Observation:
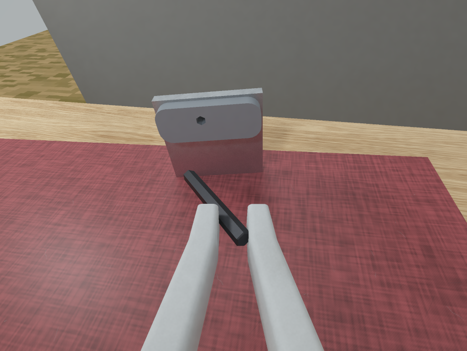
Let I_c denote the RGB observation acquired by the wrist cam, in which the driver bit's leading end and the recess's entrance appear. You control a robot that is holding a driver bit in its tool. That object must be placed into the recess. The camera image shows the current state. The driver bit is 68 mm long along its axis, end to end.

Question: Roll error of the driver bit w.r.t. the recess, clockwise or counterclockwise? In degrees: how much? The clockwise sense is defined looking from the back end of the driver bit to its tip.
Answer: Hard to tell from this view: probably between 22.0° clockwise and 7.0° counterclockwise. A closer look or another angle would help.
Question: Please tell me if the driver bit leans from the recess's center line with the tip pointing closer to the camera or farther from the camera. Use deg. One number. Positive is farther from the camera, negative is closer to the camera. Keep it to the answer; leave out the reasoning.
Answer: 20.8
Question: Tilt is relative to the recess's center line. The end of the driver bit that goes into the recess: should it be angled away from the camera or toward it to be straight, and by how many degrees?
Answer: Toward the camera, 20.8°
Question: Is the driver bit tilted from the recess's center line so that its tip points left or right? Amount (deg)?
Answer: 25.8° left
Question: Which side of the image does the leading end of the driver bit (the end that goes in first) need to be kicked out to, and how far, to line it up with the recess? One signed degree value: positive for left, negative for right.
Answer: -25.8°
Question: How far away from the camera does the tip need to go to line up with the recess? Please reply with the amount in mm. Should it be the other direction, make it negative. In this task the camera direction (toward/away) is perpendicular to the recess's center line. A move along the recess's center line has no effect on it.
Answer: 4
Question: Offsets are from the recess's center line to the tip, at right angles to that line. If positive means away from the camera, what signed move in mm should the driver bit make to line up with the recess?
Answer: +4 mm
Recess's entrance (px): (200, 120)
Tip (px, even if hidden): (188, 175)
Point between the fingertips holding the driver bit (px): (232, 218)
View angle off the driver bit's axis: 33.9°
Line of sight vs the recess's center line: 31.3°
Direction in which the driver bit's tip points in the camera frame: [-0.50, -0.44, 0.75]
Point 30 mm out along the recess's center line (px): (197, 140)
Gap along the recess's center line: 75 mm
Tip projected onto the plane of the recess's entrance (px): (200, 116)
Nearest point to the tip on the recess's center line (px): (190, 179)
